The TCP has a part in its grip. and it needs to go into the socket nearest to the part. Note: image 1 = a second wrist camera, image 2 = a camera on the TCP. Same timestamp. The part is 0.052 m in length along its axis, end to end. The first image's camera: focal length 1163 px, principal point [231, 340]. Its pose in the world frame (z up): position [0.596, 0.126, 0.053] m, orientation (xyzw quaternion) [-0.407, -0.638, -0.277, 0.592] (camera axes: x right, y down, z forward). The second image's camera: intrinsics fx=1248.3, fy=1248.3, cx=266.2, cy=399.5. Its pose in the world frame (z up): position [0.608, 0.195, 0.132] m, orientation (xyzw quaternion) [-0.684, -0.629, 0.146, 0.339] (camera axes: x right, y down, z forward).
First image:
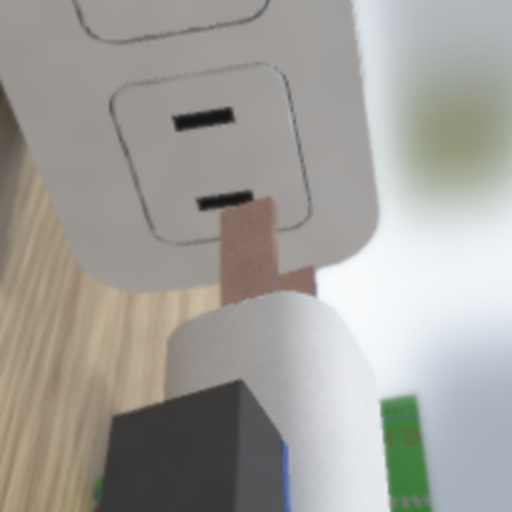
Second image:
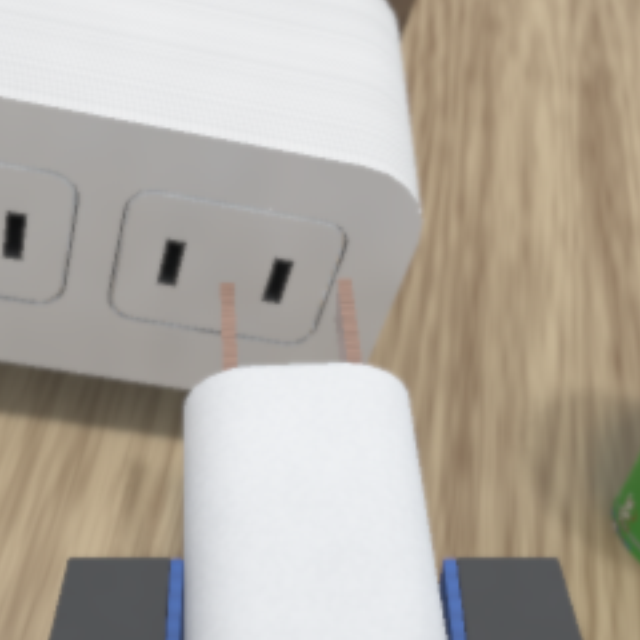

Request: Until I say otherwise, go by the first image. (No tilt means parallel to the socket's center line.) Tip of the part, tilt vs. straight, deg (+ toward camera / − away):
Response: 3°
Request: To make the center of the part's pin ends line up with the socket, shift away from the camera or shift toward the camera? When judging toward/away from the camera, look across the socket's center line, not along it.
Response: toward
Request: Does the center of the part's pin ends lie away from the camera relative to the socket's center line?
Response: yes
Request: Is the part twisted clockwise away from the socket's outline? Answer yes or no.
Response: No
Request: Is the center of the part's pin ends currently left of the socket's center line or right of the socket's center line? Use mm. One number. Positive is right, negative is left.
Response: 6.4
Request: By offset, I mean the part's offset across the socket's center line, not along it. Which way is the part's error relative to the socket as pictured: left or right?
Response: Right
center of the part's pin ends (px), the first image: [270, 240]
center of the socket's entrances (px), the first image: [214, 161]
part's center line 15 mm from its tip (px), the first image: [272, 340]
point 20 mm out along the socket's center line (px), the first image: [213, 280]
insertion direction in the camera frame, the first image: [0.00, -0.75, 0.67]
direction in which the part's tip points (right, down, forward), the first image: [0.00, -0.78, 0.63]
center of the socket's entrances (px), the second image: [224, 272]
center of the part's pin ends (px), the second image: [285, 299]
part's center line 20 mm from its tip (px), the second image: [296, 441]
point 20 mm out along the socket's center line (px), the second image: [220, 399]
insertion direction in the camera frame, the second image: [0.00, -0.75, 0.67]
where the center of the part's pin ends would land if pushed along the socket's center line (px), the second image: [284, 246]
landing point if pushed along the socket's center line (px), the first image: [268, 191]
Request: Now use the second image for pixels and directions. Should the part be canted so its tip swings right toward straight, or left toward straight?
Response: Right
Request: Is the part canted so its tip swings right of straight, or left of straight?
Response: Left
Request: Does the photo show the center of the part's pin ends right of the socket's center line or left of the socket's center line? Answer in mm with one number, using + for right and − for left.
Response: 6.9
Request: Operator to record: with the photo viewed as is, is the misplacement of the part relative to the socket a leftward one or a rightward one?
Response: Rightward
